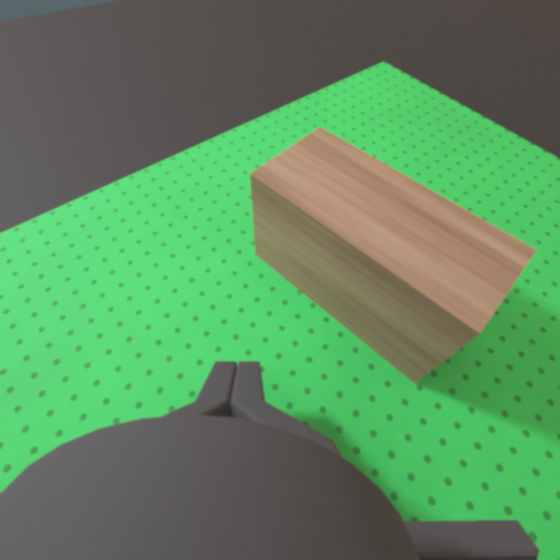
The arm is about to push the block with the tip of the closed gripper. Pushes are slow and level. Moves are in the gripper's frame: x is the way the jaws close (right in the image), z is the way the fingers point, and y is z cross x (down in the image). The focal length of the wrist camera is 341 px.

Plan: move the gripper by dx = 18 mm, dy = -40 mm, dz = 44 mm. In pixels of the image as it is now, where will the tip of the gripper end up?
[290, 238]

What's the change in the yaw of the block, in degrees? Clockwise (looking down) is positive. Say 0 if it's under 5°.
10

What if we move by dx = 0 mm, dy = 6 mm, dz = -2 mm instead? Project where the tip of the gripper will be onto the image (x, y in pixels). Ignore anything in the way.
[237, 406]

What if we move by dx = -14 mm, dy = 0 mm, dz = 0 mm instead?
[194, 386]

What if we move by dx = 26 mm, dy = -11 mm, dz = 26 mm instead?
[311, 321]

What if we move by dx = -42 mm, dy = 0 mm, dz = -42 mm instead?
[4, 508]

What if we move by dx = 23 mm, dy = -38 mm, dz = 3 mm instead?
[311, 268]
